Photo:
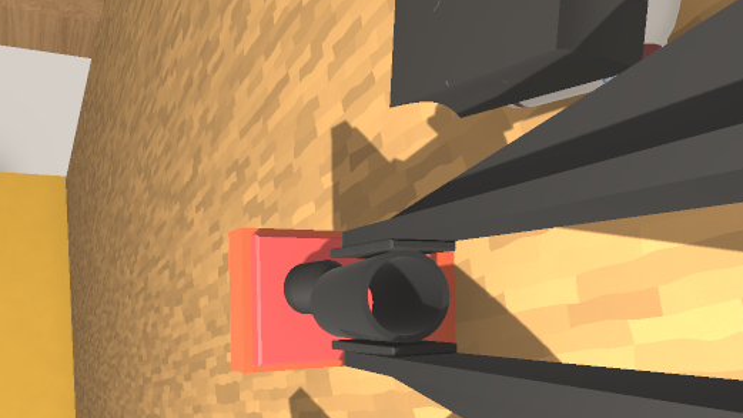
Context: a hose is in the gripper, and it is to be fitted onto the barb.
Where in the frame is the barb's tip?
[336, 286]
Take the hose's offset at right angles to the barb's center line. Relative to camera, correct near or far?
Far
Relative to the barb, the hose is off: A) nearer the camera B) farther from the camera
A
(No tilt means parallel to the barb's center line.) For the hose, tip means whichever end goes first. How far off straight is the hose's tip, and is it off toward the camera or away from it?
14°, away from the camera
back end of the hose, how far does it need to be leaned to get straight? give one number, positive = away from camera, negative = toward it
+14°
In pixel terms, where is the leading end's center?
[344, 302]
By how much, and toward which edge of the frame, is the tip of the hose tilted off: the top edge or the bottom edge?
2° toward the bottom edge
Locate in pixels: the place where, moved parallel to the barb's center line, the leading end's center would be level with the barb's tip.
[335, 302]
